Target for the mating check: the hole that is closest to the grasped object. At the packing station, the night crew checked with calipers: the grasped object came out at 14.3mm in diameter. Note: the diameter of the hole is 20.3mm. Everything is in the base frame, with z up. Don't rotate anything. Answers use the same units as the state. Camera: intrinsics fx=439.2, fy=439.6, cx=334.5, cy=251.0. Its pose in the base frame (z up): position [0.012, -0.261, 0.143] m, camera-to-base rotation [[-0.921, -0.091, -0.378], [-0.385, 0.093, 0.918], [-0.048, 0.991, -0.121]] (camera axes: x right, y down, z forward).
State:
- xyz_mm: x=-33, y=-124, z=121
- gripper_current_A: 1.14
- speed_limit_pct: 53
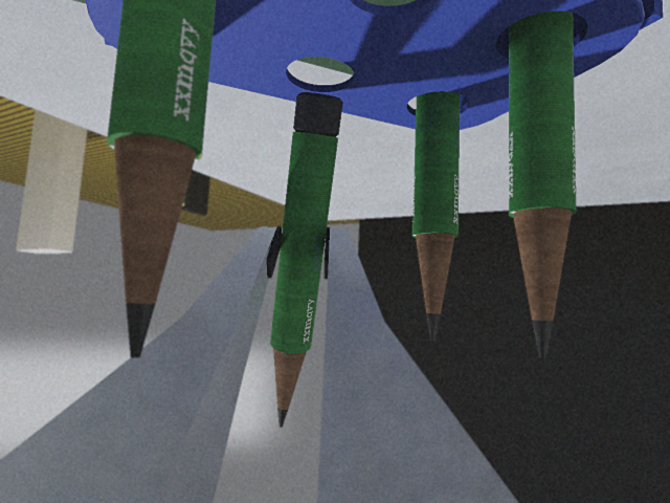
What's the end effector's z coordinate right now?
121 mm
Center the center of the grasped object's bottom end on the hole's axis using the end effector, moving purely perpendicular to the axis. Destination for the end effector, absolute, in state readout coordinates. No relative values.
x=-31, y=-127, z=121
